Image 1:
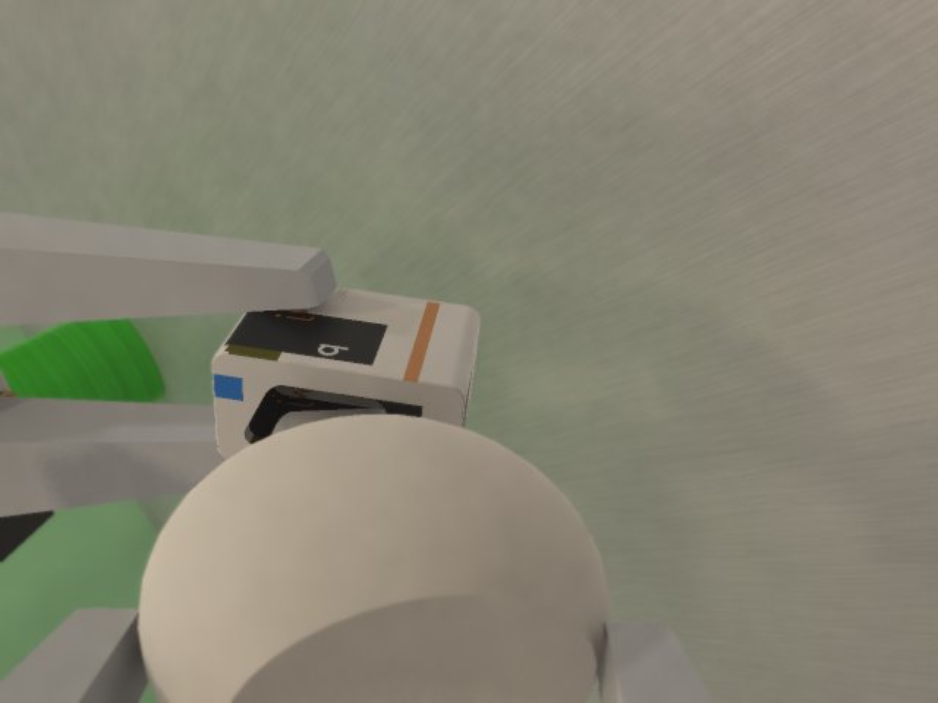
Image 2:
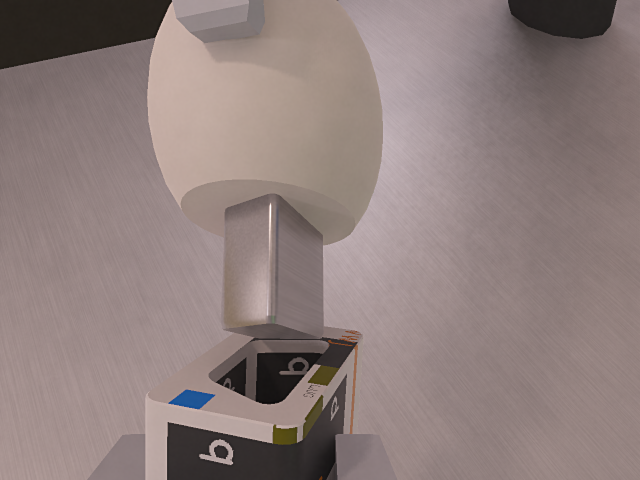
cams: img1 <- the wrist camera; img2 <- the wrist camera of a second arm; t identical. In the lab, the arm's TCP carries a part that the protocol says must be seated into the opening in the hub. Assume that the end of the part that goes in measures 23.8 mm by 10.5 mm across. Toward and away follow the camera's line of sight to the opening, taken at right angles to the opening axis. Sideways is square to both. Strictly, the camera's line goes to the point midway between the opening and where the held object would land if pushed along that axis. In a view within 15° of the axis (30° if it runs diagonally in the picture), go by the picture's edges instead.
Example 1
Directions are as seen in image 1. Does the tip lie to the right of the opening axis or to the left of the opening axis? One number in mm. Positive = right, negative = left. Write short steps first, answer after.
Tip at (333, 439), opening at (325, 425)
Gap along the axis ≈ 3.9 mm
Pushed straight in, it lands at (339, 424)
Its miss has a component of 12.3 px right
Scale that way ≈ 6.48 px/mm
Offset = 12.3 / 6.48 = 1.9 mm
So: 1.9
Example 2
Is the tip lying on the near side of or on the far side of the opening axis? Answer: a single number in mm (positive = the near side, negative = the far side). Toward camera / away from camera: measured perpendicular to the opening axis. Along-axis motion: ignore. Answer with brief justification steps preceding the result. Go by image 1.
Image 1: tip at (333, 439), opening at (325, 425)
Image 2: tip at (271, 333), opening at (269, 362)
Let g be the gap along the axis, d the offset away from image 1's camera, and s the offset to the right in image 1
s ≈ 1.9 mm
In image 1 it looks 1.5 mm out along the axis: 0.64 g + 0.77 d - 0.01 s = 1.5
In image 2 it looks 4.5 mm out along the axis: 0.93 g - 0.22 d + 0.29 s = 4.5
Solving: g = 3.9 mm, d = -1.3 mm
So: 1.3
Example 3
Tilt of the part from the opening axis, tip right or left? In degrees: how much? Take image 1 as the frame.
left, 19°
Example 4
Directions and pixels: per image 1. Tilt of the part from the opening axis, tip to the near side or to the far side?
far side
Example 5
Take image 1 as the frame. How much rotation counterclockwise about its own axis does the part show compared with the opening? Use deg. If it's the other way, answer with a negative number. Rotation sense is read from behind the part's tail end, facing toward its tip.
-1
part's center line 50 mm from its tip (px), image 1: (412, 681)
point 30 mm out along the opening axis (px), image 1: (264, 567)
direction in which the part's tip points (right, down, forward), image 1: [-0.30, -0.38, 0.87]
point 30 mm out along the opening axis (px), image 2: (277, 161)
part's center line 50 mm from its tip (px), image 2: (275, 48)
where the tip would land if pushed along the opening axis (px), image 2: (270, 357)
